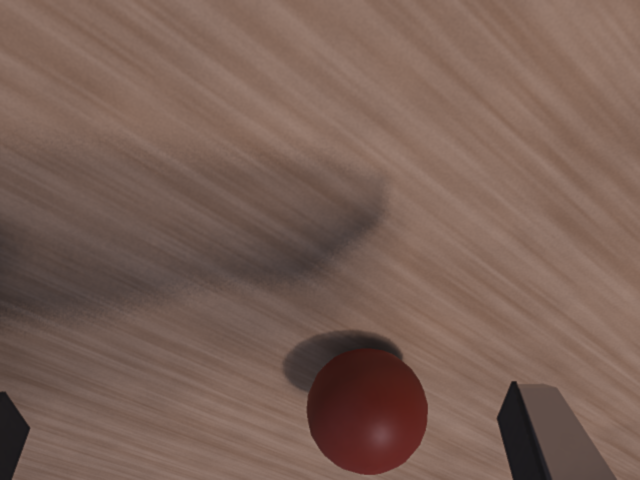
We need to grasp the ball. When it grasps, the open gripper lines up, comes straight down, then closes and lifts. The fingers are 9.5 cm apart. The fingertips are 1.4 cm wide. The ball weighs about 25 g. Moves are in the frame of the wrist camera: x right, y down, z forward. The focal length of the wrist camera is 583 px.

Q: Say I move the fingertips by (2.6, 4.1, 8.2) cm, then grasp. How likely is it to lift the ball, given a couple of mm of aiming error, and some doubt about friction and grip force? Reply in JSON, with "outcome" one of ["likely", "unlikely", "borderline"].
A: {"outcome": "unlikely"}

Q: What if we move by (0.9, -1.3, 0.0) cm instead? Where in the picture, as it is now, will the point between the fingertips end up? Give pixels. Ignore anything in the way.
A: (309, 340)
